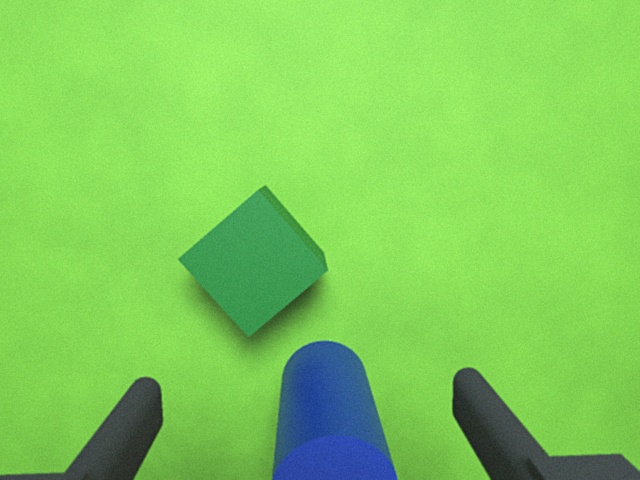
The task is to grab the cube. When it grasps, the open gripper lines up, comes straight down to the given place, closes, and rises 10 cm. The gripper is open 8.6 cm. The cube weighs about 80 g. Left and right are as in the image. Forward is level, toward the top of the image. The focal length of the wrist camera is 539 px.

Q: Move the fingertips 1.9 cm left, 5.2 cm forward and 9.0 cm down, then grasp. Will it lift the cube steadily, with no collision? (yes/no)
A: no

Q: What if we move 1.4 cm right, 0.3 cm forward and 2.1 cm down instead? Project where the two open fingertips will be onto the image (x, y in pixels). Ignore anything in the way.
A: (222, 368) and (477, 361)

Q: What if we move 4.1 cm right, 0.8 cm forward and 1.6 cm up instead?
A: (303, 399) and (620, 389)

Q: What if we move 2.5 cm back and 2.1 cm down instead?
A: (181, 447) and (432, 438)

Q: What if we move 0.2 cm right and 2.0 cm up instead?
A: (149, 438) and (478, 427)
